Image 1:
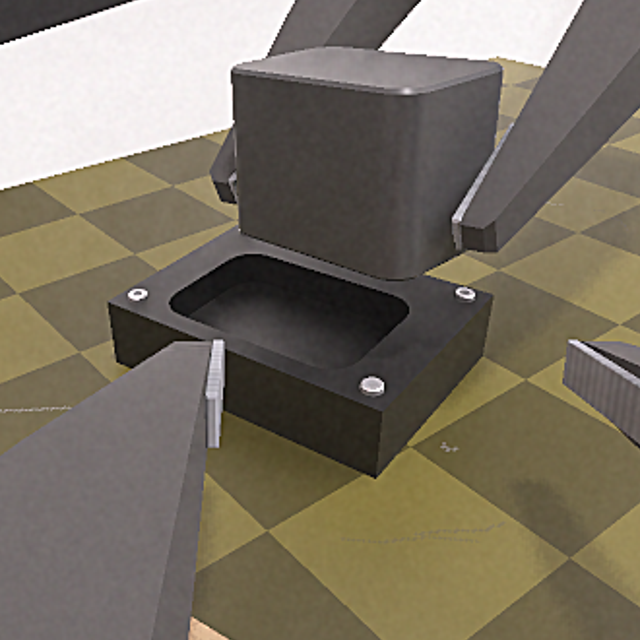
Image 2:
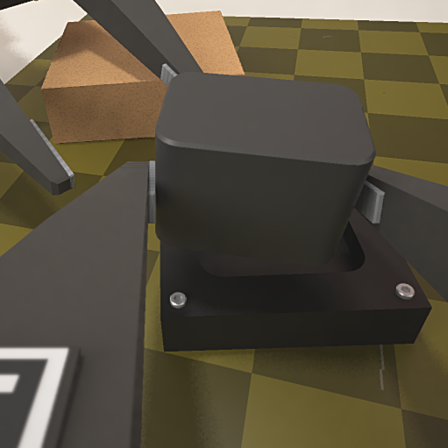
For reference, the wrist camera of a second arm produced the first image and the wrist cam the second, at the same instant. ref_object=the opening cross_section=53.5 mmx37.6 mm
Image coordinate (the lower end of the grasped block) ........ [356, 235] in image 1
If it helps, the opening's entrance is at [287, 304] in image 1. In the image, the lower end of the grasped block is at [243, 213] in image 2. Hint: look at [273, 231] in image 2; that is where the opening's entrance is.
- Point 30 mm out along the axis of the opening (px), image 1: [288, 188]
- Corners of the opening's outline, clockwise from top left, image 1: [155, 305], [246, 248], [421, 303], [341, 377]
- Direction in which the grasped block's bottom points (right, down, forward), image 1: [0.05, 0.86, 0.51]
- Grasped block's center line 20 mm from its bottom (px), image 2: [252, 163]
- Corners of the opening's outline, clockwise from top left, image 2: [193, 200], [335, 193], [372, 270], [200, 277]
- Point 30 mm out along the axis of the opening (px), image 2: [283, 162]
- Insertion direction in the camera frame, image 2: [0.07, 0.78, 0.62]
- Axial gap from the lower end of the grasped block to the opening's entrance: 18.3 mm
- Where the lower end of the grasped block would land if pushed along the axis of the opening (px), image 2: [240, 254]
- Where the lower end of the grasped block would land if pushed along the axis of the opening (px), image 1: [352, 303]
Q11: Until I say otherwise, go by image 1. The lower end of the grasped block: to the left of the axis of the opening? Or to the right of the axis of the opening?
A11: Right
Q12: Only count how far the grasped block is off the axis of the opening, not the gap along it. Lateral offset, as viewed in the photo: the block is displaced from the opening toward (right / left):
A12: Right
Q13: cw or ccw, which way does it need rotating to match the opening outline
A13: ccw
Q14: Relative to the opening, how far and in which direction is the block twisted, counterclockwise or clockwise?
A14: It's twisted 10° clockwise.
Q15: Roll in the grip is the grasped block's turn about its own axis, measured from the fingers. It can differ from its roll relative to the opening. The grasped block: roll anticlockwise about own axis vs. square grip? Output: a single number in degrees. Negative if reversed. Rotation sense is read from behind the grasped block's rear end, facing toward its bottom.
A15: -10
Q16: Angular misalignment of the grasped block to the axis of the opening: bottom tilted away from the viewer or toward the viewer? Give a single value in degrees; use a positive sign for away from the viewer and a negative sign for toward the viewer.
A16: -5
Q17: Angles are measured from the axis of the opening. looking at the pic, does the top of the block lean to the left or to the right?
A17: left
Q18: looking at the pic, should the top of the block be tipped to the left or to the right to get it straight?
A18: right
